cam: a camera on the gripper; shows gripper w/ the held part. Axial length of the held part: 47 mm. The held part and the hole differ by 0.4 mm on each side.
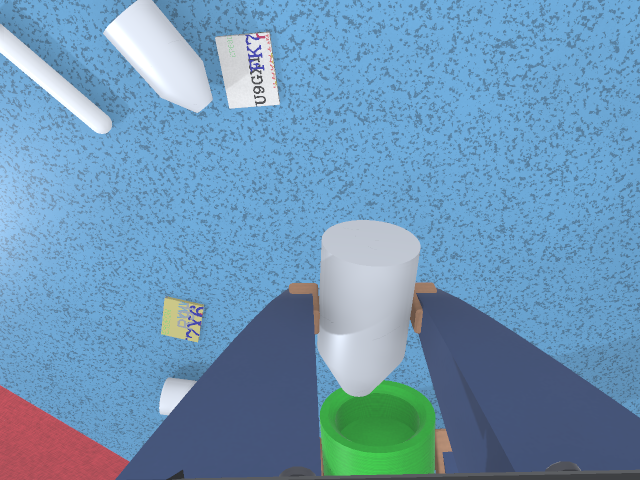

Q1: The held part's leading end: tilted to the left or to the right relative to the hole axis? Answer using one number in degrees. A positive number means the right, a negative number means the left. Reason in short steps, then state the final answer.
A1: Leading end at (357, 384)
30 mm back along its center line: (365, 298)
If it were straight, that would be at (353, 289)
The difference has a component of 12.1 px to the right
At about 3.76 px/mm, that's 12.1 / 3.76 = 3.2 mm
Its rear end leans asin(3.2 / 30) = 6° that way, so its leading end points to the left
So: -6
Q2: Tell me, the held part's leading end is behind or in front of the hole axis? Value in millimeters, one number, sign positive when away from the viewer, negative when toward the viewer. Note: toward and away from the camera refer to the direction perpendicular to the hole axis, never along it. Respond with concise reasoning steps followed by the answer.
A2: Leading end at (357, 384), hole at (376, 412)
Gap along the axis ≈ 10.3 mm
Pushed straight in, it lands at (358, 414)
Its miss has a component of 2.1 px toward the viewer
Scale that way ≈ 2.15 px/mm
Offset = 2.1 / 2.15 = 1.0 mm
So: -1.0
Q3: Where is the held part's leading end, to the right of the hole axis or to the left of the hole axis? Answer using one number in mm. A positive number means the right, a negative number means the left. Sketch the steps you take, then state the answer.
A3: Leading end at (357, 384), hole at (376, 412)
Gap along the axis ≈ 10.3 mm
Pushed straight in, it lands at (358, 414)
Its miss has a component of 18.4 px to the left
Scale that way ≈ 3.38 px/mm
Offset = 18.4 / 3.38 = 5.4 mm
So: -5.4
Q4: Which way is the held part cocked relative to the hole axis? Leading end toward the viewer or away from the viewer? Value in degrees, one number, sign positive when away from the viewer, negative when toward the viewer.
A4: 10
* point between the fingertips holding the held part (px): (361, 293)
